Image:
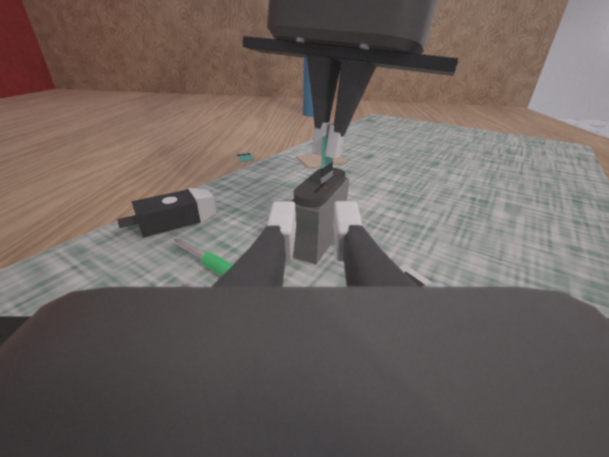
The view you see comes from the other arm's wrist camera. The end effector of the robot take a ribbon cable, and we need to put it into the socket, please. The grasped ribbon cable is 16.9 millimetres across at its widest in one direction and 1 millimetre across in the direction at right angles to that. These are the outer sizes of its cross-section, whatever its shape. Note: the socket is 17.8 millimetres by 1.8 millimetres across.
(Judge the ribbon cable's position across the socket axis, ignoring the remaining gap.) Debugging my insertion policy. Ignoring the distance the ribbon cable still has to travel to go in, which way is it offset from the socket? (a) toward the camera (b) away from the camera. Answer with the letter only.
b

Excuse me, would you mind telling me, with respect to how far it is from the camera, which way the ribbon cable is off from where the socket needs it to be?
Too far from the camera

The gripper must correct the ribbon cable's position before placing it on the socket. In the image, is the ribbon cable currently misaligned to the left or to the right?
To the right
